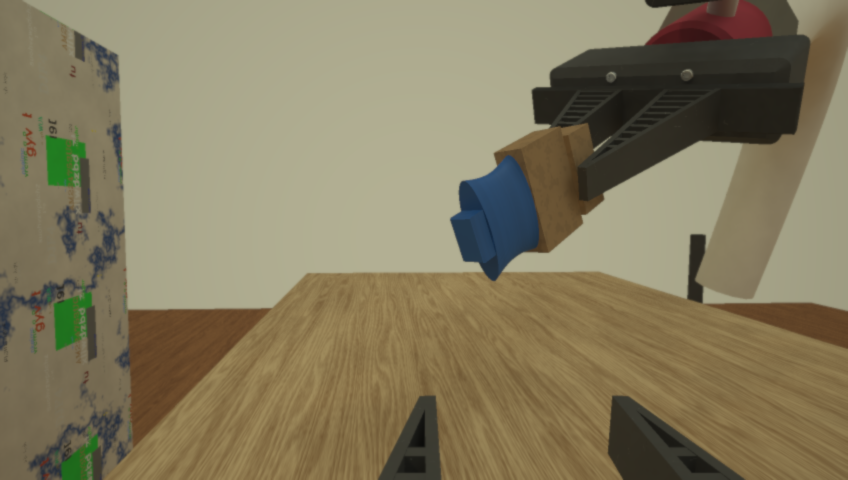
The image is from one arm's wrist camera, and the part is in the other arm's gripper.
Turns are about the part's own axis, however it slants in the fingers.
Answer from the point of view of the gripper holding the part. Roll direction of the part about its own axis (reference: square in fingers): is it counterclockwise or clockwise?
clockwise
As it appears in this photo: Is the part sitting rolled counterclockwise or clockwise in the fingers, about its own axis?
counterclockwise
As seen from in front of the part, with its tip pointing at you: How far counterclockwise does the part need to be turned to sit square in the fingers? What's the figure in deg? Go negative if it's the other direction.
-12
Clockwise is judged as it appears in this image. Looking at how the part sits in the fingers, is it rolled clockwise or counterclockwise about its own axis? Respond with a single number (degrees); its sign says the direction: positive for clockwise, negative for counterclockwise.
-12
